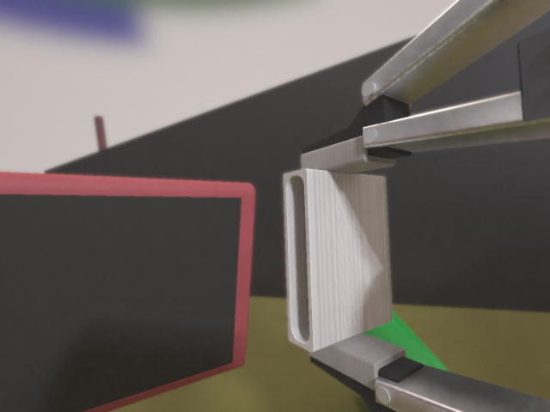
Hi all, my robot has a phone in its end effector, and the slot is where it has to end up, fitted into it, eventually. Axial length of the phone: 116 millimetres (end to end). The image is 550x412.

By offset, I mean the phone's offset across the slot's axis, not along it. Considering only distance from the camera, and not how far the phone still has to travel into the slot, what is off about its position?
It is too close to the camera
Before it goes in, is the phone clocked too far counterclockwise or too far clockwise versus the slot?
clockwise
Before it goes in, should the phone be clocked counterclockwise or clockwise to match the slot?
counterclockwise
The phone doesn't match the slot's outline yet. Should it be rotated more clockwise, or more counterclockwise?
It should be rotated more counterclockwise.
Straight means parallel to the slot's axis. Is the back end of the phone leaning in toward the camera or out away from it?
away
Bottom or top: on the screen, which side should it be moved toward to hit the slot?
top
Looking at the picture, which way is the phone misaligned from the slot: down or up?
Down
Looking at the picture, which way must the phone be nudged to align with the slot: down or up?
Up
